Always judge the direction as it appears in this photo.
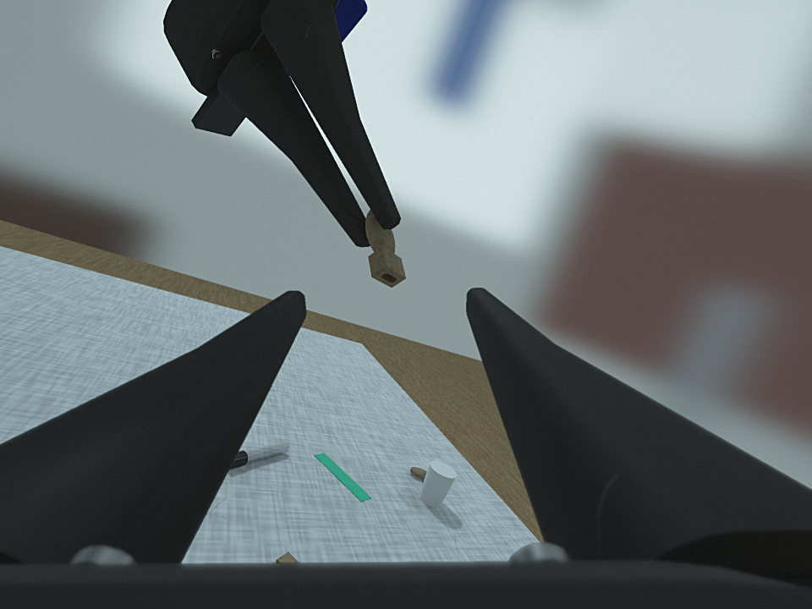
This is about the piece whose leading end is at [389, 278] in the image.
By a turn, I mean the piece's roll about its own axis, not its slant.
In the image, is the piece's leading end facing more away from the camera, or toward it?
toward
